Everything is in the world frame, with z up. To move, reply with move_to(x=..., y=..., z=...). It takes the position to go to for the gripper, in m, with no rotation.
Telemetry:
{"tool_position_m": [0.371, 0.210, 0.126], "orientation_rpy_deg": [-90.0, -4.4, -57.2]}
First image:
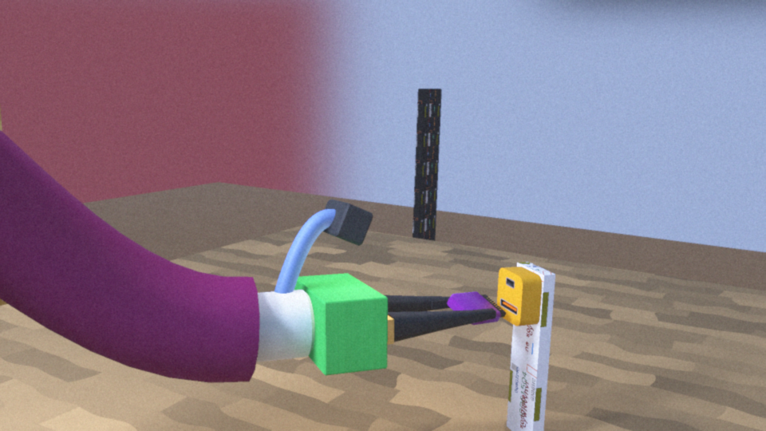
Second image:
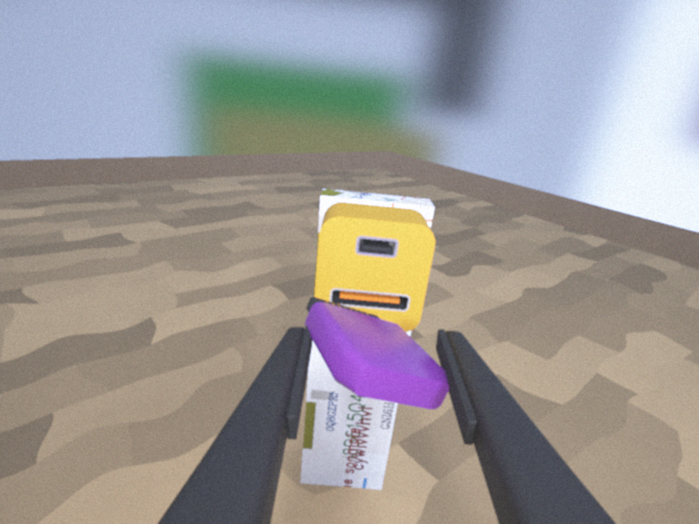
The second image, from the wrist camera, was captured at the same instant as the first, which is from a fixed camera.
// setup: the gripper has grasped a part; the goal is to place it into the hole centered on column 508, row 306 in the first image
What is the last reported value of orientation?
[-90.0, -4.4, -57.2]
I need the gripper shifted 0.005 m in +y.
move_to(x=0.371, y=0.215, z=0.126)
